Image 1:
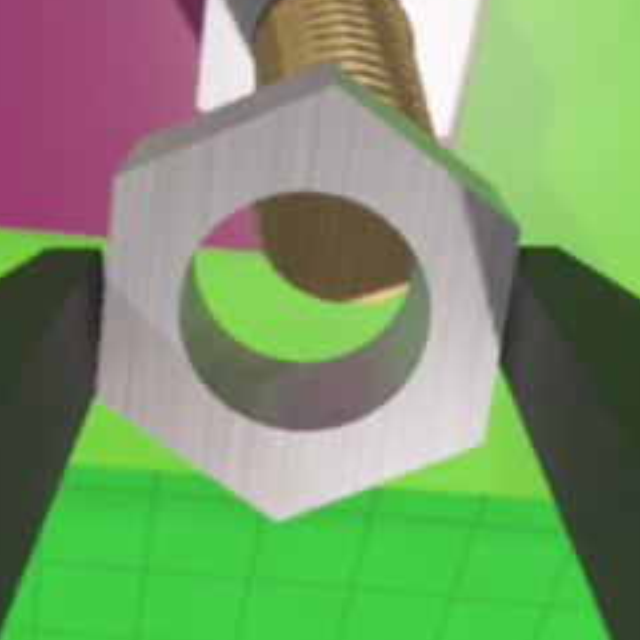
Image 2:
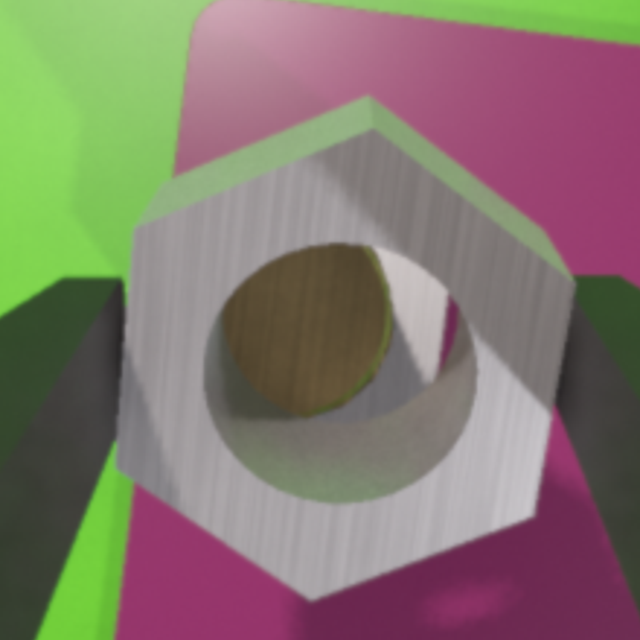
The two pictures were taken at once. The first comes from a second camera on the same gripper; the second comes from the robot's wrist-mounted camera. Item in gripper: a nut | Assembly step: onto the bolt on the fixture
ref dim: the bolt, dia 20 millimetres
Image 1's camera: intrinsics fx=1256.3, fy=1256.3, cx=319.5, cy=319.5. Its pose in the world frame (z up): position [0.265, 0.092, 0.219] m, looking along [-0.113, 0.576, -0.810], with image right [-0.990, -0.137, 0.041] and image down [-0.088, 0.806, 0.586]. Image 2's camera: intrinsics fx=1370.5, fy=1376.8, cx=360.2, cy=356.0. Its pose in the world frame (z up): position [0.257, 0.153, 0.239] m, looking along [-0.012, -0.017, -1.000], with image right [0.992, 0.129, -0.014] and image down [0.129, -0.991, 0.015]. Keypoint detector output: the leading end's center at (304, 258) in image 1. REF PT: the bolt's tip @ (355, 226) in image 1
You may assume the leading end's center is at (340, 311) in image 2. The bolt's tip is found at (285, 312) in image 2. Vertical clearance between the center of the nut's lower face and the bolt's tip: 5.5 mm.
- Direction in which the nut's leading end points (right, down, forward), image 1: [-0.01, -0.31, 0.95]
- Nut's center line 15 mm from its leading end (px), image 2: (340, 368)
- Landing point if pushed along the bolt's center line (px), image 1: (302, 227)
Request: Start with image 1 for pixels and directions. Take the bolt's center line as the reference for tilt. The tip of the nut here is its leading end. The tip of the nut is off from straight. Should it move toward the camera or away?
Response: toward
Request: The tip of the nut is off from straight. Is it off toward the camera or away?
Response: away
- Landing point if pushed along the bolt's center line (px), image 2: (342, 312)
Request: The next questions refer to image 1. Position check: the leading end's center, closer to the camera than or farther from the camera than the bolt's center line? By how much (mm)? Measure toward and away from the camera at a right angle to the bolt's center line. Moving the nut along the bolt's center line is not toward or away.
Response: Closer, 0.5 mm
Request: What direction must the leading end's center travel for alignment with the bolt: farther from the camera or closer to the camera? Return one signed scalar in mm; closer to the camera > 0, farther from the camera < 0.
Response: -0.5
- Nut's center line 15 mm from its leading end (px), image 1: (304, 307)
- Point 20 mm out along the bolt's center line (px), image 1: (370, 352)
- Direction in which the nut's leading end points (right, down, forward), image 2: [-0.01, -0.31, 0.95]
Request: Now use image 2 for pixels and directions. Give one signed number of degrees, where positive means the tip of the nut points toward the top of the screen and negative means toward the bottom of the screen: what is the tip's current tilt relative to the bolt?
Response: 18
